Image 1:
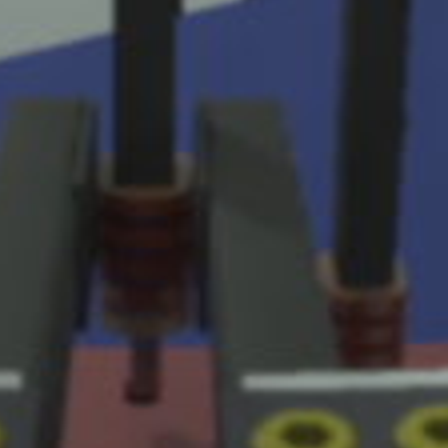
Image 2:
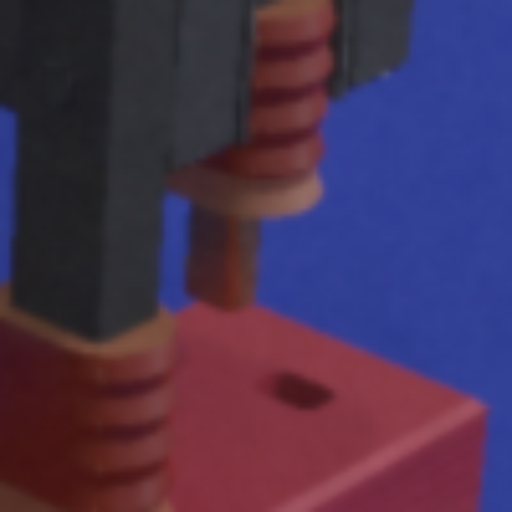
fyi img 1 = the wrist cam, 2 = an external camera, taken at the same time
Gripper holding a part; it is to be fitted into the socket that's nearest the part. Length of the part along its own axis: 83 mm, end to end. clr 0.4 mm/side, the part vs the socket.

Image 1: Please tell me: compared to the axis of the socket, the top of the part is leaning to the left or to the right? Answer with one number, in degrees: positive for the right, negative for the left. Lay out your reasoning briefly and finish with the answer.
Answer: Lower end at (146, 383)
30 mm back along its center line: (144, 123)
If it were straight, that would be at (144, 123)
The difference has a component of 0.0 px to the left
At about 10.15 px/mm, that's 0.0 / 10.15 = 0.0 mm
Its top leans asin(0.0 / 30) = 0° that way
Final answer: 0
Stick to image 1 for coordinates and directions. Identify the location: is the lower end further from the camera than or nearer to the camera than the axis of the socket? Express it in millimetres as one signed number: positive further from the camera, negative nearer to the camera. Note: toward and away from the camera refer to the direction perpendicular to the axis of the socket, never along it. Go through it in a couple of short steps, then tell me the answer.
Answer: Image 1: lower end at (146, 383), socket at (141, 391)
Image 2: lower end at (219, 296), socket at (294, 390)
Let g be the gap along the axis, d the offset away from image 1's camera, and s the offset to the right in image 1
s ≈ 0.6 mm
In image 1 it looks 0.9 mm out along the axis: 0.85 g + 0.53 d = 0.9
In image 2 it looks 6.4 mm out along the axis: 0.88 g - 0.28 d - 0.39 s = 6.4
Solving: g = 5.3 mm, d = -6.9 mm
Final answer: -6.9
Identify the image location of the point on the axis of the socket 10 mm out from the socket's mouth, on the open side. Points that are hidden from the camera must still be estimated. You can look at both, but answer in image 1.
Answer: (140, 315)
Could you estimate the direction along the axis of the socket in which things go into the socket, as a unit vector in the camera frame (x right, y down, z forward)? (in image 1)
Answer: [-0.02, 0.97, 0.22]
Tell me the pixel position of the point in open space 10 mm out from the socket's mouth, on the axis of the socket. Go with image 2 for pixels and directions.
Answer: (303, 268)
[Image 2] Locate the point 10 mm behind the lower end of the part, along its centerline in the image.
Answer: (227, 173)
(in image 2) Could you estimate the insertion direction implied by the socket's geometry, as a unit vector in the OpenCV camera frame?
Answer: [-0.08, 0.89, 0.45]
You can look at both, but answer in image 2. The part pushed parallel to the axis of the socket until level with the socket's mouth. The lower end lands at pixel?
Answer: (215, 361)
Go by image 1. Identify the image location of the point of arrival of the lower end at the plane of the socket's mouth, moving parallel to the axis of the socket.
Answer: (147, 424)
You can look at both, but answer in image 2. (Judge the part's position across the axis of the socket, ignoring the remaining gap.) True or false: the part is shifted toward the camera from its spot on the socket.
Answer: False
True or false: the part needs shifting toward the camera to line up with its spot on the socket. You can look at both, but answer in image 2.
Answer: True
